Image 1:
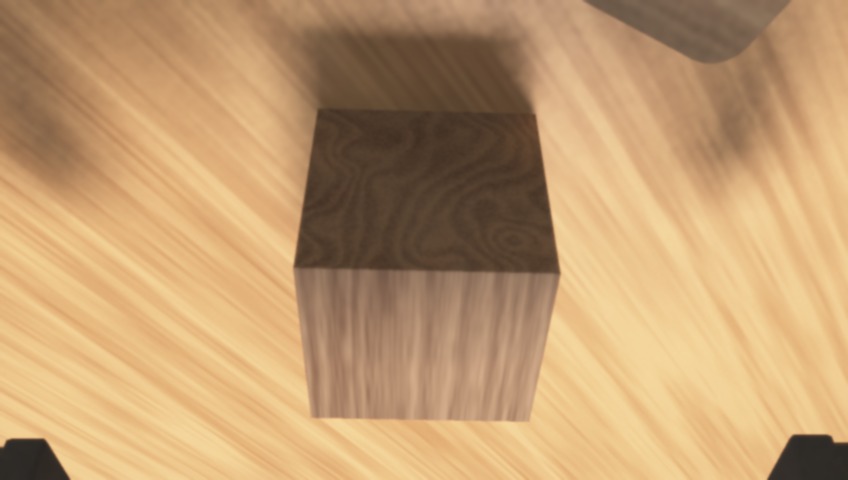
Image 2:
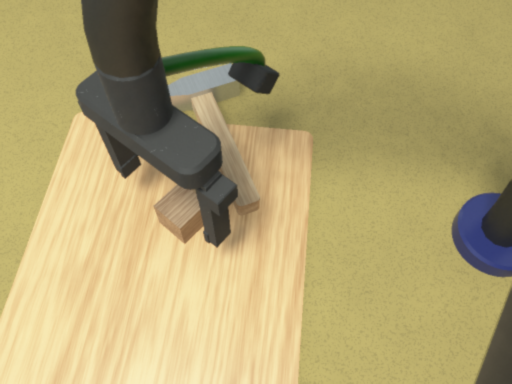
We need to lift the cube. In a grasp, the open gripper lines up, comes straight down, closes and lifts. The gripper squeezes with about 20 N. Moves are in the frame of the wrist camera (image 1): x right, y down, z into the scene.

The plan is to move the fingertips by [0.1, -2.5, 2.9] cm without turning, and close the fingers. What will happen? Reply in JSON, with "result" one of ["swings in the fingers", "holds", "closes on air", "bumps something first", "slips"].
{"result": "holds"}

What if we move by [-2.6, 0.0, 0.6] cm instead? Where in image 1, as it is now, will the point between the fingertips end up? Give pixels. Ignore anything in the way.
[260, 463]

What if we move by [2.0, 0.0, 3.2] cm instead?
[523, 428]

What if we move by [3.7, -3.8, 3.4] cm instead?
[611, 229]

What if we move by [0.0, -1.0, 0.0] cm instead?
[418, 411]

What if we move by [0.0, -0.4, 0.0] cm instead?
[418, 449]

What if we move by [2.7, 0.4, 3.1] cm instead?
[560, 451]
